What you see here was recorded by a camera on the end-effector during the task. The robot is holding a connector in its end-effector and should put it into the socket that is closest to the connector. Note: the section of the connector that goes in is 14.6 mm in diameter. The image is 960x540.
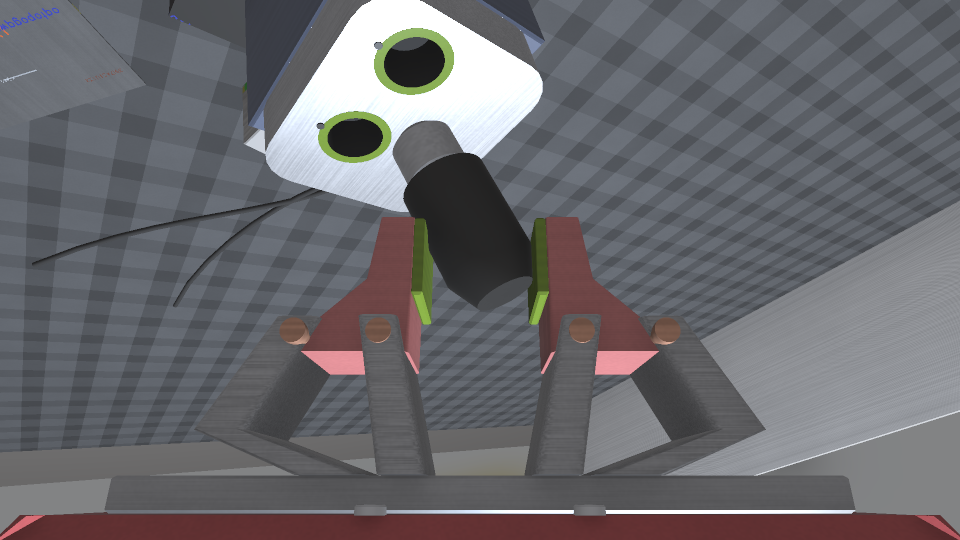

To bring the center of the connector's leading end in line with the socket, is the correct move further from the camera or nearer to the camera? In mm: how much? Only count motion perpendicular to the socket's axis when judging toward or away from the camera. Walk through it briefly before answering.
Tip at [418, 136], socket at [414, 63]
Gap along the axis ≈ 19.6 mm
Pushed straight in, it lands at [405, 78]
Its miss has a component of 12.8 px further from the camera
Scale that way ≈ 3.29 px/mm
Offset = 12.8 / 3.29 = 3.9 mm
=> nearer, 3.9 mm

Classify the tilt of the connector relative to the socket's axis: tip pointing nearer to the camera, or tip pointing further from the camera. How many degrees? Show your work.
If it were straight, the connector would be seen about 47° from end-on
It's seen about 55° from end-on
Its rear end leans 55 - 47 = 8° further from the camera, so its tip points nearer to the camera
=> nearer, 8 deg

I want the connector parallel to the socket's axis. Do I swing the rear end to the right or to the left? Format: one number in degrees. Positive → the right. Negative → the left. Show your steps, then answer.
Tip at [418, 136]
30 mm back along its center line: [476, 241]
If it were straight, that would be at [442, 244]
The difference has a component of 34.1 px to the right
At about 4.79 px/mm, that's 34.1 / 4.79 = 7.1 mm
Its rear end leans asin(7.1 / 30) = 14° that way, so its tip points to the left
=> -14

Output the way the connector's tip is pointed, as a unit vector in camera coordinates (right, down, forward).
[-0.45, -0.82, 0.35]

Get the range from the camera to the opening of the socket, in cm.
14.7 cm

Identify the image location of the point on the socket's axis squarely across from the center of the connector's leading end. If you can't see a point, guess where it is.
[428, 122]
